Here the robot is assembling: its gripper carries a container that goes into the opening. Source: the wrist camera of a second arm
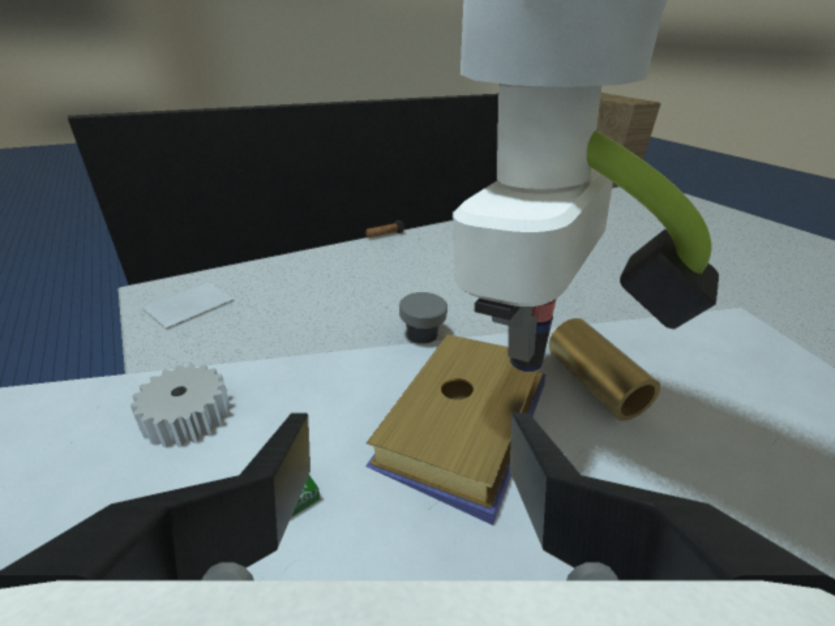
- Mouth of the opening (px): (457, 388)
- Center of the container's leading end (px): (525, 362)
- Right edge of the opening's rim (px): (473, 389)
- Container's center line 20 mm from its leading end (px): (530, 338)
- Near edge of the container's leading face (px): (525, 371)
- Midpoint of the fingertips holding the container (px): (530, 341)
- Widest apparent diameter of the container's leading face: 27 px
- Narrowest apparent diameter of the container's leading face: 17 px
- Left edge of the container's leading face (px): (512, 361)
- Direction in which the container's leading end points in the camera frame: [0.01, 0.80, 0.60]
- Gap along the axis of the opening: 17 mm
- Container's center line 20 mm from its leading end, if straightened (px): (527, 336)
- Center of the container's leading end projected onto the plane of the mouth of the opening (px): (523, 383)

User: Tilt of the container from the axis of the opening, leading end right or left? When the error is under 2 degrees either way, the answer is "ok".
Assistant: Left

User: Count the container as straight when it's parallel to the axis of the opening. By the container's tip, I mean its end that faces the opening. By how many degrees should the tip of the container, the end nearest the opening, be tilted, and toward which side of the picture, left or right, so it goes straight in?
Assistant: 5° to the right

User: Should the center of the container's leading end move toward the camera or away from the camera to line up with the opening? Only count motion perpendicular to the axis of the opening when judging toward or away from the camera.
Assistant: Toward

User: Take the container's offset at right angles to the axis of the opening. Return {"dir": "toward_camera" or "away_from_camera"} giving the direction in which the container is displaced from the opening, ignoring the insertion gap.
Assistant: {"dir": "away_from_camera"}

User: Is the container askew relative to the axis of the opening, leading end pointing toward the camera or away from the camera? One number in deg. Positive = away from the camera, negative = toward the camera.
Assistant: 6

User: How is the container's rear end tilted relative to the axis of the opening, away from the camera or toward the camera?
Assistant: Toward
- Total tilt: 8 degrees
